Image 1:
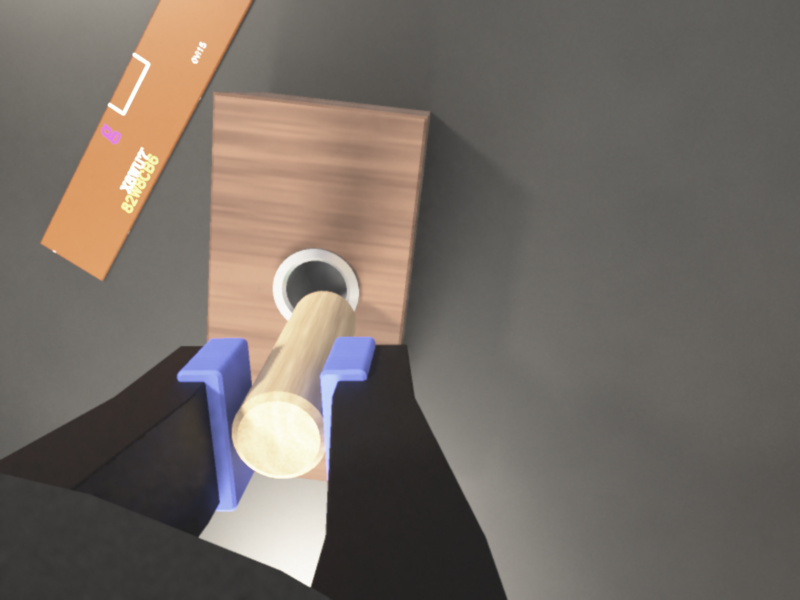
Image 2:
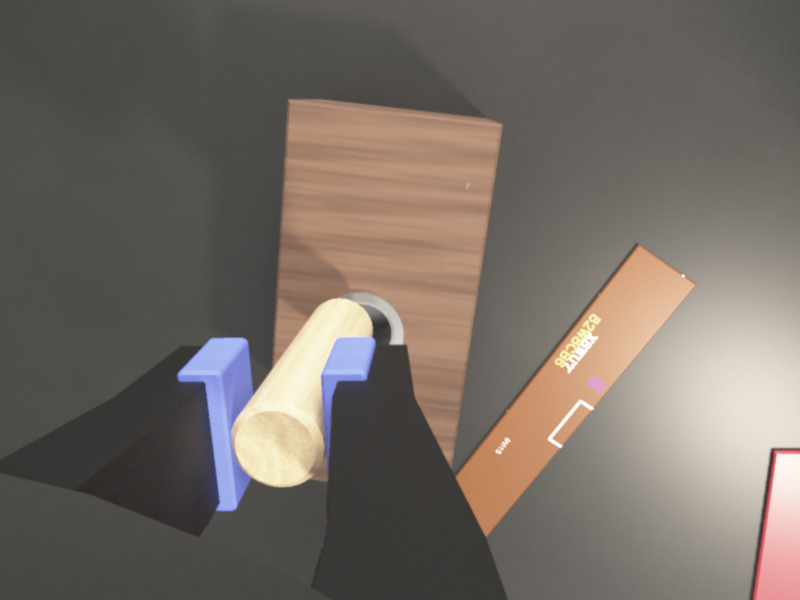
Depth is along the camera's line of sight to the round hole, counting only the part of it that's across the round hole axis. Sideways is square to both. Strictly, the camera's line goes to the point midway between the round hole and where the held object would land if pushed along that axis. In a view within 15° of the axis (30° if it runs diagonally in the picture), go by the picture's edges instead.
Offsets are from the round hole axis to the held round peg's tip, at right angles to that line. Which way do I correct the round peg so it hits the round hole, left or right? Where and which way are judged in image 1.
left
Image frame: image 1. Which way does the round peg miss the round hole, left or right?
right
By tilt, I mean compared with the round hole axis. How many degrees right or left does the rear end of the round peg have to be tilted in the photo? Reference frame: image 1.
2° left.
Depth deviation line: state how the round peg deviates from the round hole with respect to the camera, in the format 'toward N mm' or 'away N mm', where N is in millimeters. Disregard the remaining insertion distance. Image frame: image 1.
away 2.2 mm
